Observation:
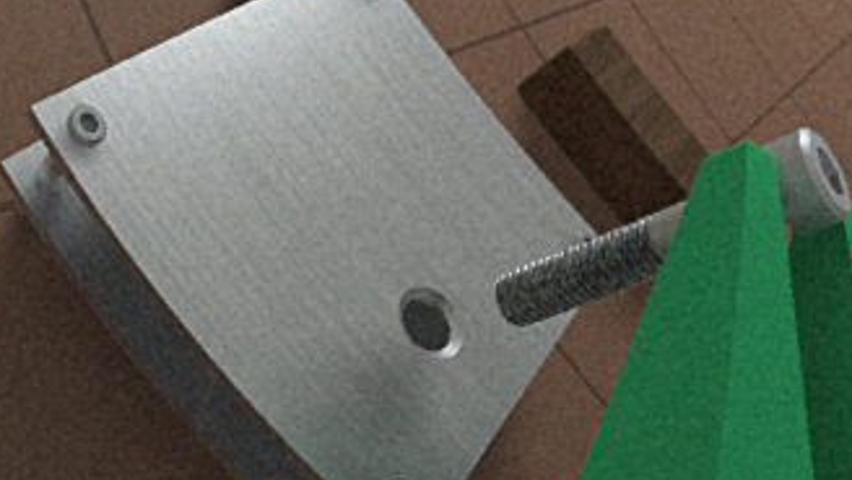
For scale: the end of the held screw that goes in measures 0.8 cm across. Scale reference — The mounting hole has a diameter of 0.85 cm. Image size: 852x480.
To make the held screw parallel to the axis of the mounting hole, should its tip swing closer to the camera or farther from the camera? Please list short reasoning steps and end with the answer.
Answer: If it were straight, the held screw would be seen about 46° from end-on
It's seen about 56° from end-on
Its tail end leans 56 - 46 = 10° farther from the camera, so its tip points closer to the camera
So: farther
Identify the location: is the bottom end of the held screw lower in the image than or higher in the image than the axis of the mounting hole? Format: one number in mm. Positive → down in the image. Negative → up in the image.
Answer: 3.4
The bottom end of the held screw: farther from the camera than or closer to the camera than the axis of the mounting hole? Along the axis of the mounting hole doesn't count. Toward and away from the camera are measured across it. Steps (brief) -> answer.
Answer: Tip at (510, 301), mounting hole at (431, 322)
Gap along the axis ≈ 14.8 mm
Pushed straight in, it lands at (451, 337)
Its miss has a component of 7.9 px farther from the camera
Scale that way ≈ 4.87 px/mm
Offset = 7.9 / 4.87 = 1.6 mm
So: farther
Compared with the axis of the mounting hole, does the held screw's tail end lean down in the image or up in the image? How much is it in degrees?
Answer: down, 9 degrees
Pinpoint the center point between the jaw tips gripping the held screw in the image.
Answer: (785, 178)
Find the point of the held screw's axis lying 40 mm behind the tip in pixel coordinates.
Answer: (762, 200)
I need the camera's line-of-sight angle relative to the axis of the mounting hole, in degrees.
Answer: 41 degrees
